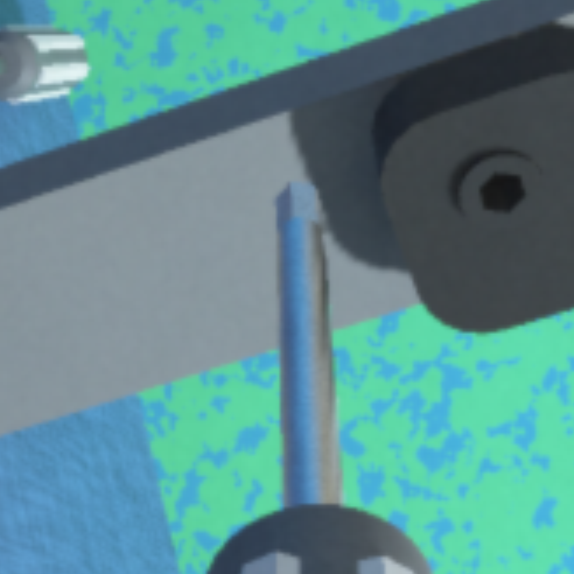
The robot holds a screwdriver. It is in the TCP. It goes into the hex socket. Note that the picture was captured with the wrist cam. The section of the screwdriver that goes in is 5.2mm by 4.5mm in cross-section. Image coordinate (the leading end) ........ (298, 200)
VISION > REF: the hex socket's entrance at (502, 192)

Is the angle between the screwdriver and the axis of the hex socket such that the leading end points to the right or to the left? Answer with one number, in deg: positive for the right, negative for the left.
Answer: 0.9
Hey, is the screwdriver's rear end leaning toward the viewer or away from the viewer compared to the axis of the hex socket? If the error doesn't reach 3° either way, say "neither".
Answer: Toward
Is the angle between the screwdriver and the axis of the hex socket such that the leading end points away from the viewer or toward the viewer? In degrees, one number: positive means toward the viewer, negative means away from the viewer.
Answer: -6.8
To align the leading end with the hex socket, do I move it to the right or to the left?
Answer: Right
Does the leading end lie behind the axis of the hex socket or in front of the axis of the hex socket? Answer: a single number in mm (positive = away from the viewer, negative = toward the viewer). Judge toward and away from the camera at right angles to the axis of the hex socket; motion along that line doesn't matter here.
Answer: -12.6
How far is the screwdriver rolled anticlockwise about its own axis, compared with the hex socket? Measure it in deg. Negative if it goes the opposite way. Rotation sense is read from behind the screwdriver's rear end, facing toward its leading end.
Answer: 0.5
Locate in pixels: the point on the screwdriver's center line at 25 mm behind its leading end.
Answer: (303, 304)
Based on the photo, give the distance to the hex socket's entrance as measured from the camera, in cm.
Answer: 23.7 cm
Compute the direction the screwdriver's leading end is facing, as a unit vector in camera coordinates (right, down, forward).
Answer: [0.05, -0.52, 0.85]
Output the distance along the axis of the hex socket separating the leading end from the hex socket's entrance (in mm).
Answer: 13.0
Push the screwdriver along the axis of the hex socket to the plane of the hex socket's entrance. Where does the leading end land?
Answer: (291, 142)
